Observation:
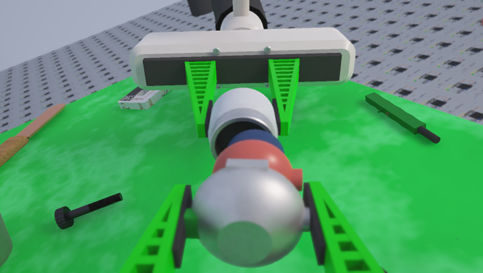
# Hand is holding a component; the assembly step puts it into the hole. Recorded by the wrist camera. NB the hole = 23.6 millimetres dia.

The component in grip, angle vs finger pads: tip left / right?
Right
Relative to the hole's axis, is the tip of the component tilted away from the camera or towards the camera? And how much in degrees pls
Away, 3 degrees
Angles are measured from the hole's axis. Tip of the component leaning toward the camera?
No
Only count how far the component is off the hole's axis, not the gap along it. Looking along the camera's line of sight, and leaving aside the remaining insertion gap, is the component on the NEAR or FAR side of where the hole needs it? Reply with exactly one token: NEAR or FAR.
NEAR
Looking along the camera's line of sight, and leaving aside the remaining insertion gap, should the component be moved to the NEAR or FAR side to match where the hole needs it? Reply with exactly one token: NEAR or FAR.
FAR
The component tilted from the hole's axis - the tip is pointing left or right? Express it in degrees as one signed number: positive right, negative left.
+5
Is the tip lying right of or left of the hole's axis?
Right
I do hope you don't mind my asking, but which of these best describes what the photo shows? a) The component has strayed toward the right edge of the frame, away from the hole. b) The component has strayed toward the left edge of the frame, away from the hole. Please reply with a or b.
a
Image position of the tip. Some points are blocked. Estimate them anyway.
(255, 154)
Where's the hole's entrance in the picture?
(243, 146)
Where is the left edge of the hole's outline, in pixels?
(215, 147)
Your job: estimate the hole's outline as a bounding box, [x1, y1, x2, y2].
[215, 122, 270, 169]
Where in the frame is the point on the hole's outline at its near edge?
(241, 122)
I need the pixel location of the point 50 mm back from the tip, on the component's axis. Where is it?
(244, 240)
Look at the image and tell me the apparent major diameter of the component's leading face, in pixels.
55 px
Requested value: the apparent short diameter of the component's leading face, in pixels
48 px
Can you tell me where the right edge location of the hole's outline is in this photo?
(270, 145)
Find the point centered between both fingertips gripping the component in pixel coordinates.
(247, 191)
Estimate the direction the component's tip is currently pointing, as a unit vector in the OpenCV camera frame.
[0.09, -0.43, 0.90]
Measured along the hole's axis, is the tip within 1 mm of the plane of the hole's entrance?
No
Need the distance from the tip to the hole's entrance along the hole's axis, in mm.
11 mm
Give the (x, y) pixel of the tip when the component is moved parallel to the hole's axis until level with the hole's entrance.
(254, 141)
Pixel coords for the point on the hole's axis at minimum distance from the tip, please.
(243, 160)
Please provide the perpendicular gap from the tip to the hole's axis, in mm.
6 mm
